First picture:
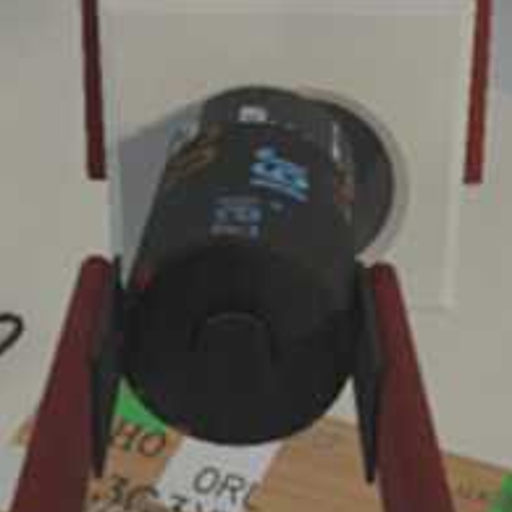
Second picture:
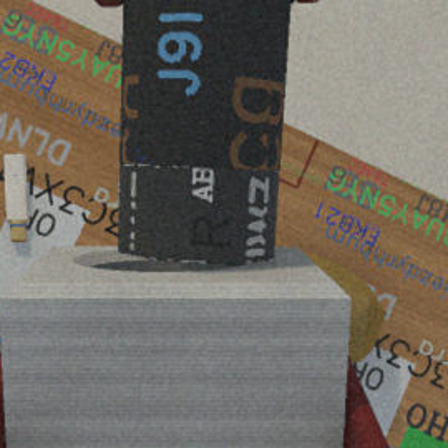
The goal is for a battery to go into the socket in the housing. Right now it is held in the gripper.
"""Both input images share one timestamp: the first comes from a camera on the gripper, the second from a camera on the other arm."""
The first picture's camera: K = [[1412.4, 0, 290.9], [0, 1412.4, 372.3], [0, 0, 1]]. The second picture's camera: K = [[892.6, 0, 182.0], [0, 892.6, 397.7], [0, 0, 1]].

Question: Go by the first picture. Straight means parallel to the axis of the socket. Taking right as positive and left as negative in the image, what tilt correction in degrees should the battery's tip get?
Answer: -2°
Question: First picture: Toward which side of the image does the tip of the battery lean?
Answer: Right
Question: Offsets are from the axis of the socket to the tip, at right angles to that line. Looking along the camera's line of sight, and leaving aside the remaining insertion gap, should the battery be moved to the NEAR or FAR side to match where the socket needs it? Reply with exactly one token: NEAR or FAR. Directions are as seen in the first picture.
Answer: FAR
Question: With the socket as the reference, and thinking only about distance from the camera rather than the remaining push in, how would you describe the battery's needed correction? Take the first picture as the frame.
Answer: Further from the camera
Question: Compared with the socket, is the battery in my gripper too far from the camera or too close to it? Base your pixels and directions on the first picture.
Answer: It's too close to the camera.
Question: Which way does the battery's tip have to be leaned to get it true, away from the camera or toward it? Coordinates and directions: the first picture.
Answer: Away
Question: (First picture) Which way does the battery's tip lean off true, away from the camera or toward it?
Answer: Toward
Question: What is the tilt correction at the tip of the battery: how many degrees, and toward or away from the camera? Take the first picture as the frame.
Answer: 2° away from the camera
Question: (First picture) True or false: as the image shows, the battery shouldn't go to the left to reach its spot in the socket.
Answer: True
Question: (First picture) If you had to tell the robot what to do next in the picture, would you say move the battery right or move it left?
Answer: I'd say move it right.
